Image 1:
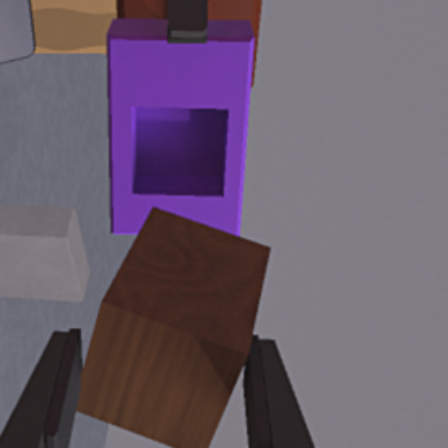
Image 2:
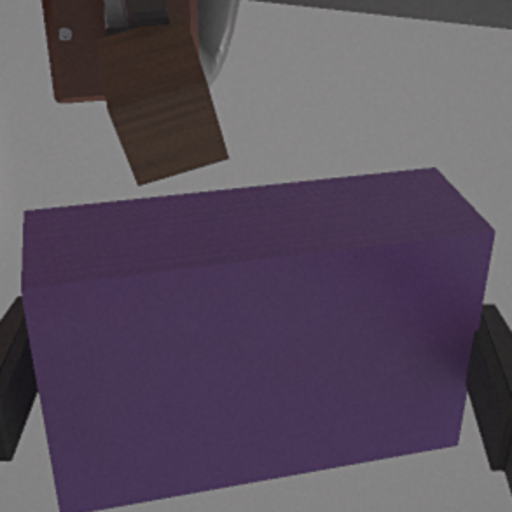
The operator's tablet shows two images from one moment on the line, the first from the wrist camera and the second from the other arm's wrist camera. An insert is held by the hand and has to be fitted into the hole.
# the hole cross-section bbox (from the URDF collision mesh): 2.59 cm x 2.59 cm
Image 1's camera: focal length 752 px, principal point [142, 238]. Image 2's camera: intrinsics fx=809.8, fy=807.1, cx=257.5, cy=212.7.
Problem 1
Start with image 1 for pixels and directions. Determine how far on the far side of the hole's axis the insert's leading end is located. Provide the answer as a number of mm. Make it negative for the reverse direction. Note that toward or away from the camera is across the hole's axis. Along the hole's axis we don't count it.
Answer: -4
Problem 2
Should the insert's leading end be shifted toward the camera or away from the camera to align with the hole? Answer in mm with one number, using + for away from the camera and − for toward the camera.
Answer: +4
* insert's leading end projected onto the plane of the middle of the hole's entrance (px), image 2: [233, 319]
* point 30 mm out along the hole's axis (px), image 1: [176, 200]
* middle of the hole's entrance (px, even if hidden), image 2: [256, 294]
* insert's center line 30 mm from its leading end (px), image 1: [158, 374]
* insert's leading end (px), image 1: [194, 275]
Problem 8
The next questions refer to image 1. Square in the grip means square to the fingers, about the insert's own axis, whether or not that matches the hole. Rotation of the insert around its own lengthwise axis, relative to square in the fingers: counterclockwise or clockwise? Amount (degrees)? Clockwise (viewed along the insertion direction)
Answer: clockwise, 14°
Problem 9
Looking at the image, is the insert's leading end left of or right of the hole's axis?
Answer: right
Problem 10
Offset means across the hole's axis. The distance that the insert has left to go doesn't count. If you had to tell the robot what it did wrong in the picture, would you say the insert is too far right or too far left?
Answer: I'd say it's too far right.
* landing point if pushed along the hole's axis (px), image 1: [194, 140]
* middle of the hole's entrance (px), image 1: [178, 153]
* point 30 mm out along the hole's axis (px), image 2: [219, 202]
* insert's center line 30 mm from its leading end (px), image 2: [154, 69]
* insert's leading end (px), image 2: [171, 135]
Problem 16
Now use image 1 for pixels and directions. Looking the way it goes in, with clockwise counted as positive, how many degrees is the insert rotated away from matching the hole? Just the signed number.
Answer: +14
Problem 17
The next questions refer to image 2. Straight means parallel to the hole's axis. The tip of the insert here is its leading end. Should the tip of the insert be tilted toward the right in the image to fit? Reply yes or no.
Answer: yes
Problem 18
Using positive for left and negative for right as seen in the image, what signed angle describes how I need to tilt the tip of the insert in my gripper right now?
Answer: -3°
